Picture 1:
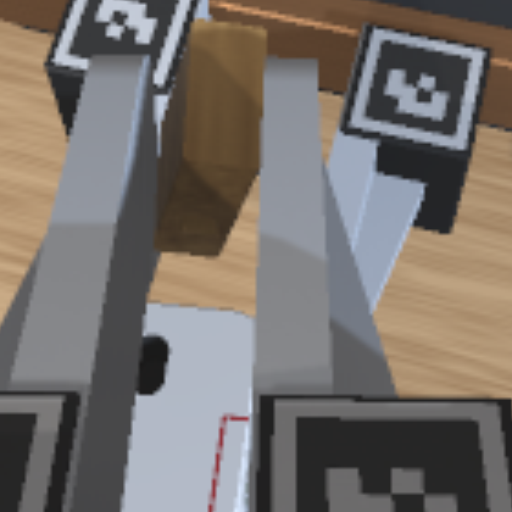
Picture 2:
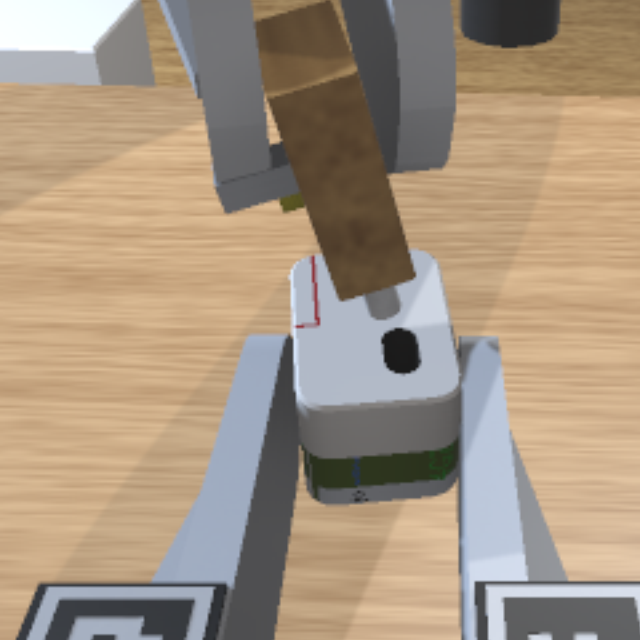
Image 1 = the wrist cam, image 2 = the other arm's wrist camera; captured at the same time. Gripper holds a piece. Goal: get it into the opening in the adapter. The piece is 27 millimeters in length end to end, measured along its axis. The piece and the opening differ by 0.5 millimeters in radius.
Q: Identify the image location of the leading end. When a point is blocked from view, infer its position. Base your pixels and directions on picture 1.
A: [179, 215]
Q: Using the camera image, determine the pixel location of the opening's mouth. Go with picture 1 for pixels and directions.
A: [148, 364]
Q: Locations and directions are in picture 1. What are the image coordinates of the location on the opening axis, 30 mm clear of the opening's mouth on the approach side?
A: [128, 230]
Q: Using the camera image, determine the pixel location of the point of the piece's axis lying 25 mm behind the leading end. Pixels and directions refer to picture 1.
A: [221, 104]
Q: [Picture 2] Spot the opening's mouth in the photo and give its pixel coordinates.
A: [401, 350]
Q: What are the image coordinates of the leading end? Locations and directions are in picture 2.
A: [382, 299]
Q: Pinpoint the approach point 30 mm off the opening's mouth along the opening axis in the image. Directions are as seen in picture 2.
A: [401, 134]
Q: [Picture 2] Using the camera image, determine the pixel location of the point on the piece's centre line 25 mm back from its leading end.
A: [309, 71]
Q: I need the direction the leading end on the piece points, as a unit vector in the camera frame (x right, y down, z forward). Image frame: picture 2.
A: [0.19, 0.72, 0.67]
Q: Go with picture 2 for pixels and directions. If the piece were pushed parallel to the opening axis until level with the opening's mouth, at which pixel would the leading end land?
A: [384, 414]
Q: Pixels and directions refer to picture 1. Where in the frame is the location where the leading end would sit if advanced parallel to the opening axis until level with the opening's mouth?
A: [186, 291]
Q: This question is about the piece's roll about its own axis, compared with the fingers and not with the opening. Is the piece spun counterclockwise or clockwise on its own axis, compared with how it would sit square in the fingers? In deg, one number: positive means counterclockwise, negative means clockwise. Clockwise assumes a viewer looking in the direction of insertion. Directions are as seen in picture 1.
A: -1
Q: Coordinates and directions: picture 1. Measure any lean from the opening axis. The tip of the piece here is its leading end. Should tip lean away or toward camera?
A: toward
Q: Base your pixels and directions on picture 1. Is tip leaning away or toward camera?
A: away
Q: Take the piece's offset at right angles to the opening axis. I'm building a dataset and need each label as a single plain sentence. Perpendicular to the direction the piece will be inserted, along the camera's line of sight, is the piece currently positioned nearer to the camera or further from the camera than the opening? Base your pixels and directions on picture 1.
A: It is positioned further from the camera.
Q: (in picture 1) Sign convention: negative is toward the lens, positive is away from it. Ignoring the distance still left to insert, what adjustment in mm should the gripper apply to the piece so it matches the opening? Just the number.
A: -8.9
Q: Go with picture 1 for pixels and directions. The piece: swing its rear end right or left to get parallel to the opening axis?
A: Left
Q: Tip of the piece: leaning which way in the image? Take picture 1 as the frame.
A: Left
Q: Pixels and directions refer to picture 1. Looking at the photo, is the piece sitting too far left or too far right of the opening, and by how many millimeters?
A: Too far right, 5.5 mm
